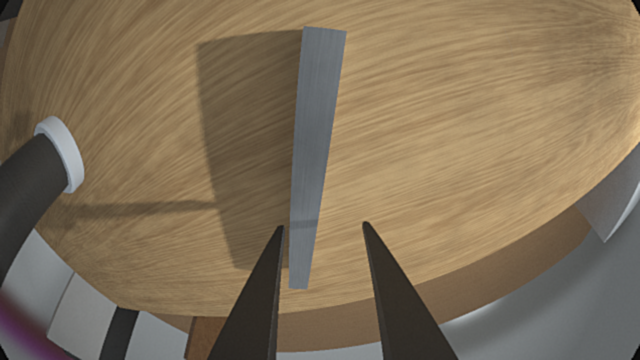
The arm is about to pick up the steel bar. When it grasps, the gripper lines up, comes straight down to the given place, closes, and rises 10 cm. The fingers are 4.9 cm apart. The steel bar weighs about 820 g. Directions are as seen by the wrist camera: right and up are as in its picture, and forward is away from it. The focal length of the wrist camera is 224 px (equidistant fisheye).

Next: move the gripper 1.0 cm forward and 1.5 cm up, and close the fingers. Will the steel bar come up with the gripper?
Yes

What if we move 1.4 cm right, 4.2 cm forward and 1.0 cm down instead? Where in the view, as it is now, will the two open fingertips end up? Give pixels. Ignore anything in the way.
(310, 228) and (369, 225)

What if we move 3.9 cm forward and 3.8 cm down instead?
(293, 261) and (352, 259)
